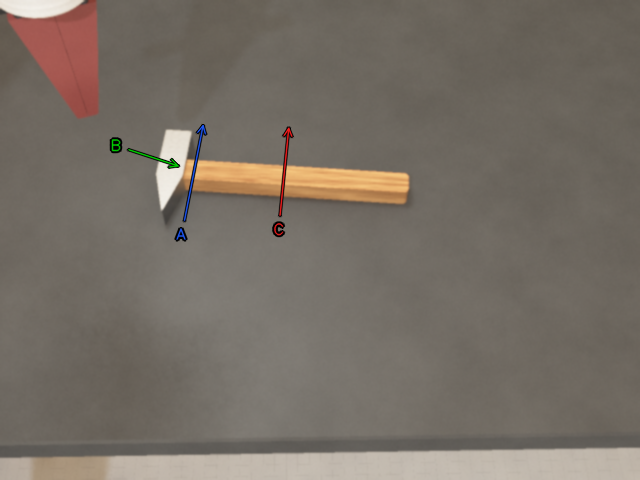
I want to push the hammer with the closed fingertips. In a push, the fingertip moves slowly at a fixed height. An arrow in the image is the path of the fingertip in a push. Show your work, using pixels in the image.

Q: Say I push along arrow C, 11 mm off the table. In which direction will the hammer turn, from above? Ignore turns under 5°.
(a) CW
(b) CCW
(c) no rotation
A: Center of mass: (189, 171)
Path: (280, 215) to (288, 128)
Looking along the push, its line passes 79 mm right of the center of mass.
Pushing on the right turns it counterclockwise.
Answer: b
